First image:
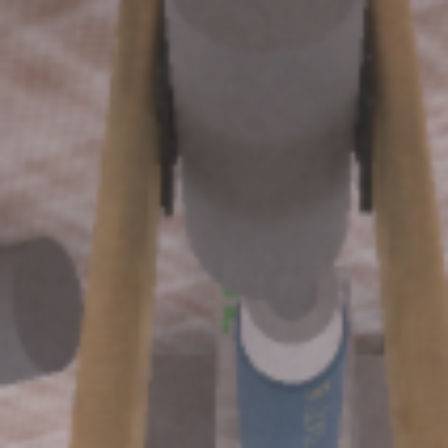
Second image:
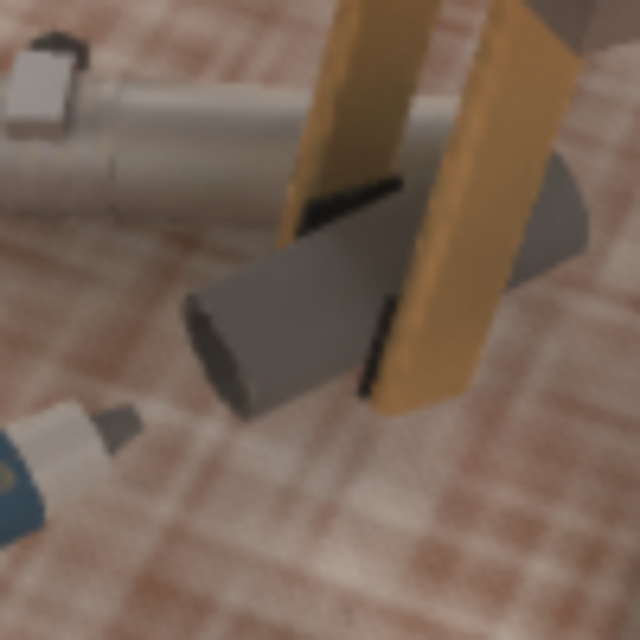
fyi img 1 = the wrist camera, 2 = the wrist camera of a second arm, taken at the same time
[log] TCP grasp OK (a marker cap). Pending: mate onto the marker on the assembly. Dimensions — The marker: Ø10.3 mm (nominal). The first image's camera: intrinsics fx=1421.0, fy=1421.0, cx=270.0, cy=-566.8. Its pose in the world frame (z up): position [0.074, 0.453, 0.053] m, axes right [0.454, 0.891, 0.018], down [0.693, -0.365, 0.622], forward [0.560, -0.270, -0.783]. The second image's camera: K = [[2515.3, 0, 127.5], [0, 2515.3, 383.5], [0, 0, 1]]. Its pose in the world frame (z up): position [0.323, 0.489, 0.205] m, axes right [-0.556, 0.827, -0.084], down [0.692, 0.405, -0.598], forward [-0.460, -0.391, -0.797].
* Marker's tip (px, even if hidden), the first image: (292, 268)
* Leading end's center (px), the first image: (266, 211)
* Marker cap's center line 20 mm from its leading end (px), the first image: (265, 103)
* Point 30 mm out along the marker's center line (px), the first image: (294, 115)
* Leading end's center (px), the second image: (216, 359)
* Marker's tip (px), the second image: (136, 417)
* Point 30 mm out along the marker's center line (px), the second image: (382, 293)
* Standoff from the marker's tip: 0.0109 m
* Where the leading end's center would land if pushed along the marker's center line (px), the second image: (125, 405)
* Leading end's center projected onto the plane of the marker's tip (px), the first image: (267, 261)
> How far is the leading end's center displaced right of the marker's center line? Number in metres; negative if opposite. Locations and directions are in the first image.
-0.0024
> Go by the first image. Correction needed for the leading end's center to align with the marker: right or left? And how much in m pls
0.0024 m right
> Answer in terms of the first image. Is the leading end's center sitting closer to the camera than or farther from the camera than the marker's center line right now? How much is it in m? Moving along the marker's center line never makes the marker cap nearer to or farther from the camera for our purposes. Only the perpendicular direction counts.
0.0006 m farther
